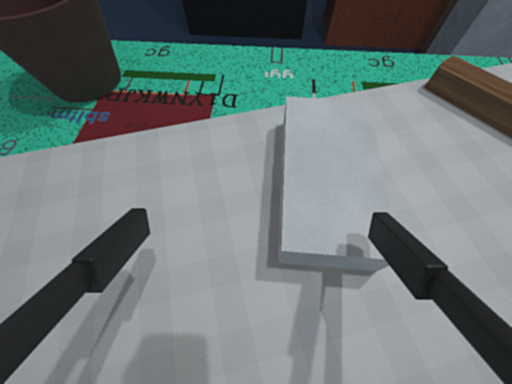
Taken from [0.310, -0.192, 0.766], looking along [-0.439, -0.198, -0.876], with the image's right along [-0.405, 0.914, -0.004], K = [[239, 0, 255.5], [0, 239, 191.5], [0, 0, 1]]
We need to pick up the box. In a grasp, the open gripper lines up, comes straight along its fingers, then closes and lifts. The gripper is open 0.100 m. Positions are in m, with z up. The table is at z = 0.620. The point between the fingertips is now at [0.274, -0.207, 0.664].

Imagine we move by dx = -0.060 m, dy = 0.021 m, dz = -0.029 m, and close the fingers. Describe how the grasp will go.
It's held firmly, and lifts cleanly.

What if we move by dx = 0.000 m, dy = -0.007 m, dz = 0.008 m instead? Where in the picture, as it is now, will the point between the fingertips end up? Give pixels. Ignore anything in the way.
[243, 210]
